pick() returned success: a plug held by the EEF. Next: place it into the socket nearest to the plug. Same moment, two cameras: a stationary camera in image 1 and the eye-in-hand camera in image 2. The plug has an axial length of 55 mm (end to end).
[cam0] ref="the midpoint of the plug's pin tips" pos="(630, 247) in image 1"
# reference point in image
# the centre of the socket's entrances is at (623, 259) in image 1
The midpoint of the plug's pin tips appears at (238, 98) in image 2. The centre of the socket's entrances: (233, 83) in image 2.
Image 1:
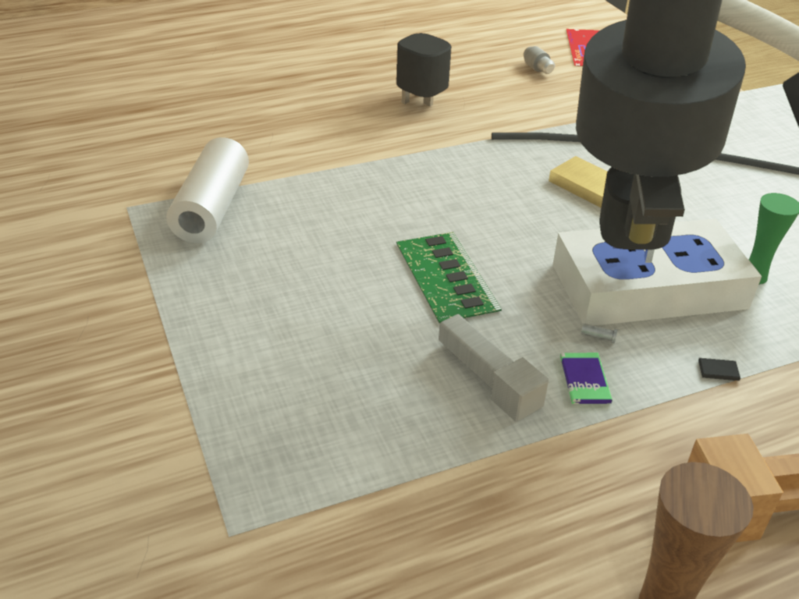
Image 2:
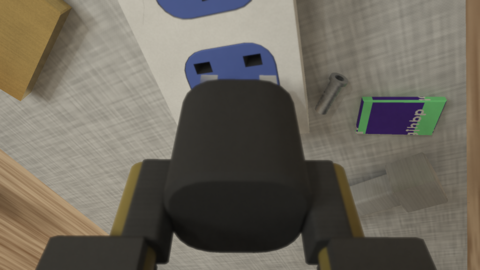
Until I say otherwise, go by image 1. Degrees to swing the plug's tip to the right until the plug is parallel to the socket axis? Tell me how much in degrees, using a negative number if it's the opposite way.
-2
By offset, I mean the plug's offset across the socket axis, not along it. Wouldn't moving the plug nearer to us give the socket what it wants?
No
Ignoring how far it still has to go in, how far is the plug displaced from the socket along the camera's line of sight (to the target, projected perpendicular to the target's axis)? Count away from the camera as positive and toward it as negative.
-4 mm
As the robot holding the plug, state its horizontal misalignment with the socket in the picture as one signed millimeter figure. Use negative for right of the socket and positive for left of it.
-3 mm
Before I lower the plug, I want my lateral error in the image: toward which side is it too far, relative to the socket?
The right.
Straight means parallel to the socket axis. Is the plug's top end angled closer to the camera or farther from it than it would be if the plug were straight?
It's angled closer to the camera.
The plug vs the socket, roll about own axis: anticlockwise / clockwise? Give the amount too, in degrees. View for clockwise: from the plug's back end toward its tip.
clockwise, 15 degrees
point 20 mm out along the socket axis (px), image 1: (629, 234)
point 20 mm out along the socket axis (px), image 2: (225, 110)
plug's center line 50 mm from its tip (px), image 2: (237, 206)
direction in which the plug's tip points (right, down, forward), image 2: [0.00, -0.72, 0.70]
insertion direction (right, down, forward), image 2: [0.14, -0.66, 0.74]
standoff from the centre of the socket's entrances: 13 mm
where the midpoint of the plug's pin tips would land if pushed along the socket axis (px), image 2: (242, 81)
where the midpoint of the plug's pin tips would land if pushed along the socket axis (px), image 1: (626, 263)
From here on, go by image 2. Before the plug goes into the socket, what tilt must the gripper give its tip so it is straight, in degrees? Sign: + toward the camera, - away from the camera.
-2°
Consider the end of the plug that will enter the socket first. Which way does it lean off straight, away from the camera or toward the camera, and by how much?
Toward the camera, 2°
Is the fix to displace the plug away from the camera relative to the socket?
Yes
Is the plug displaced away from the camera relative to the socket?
No
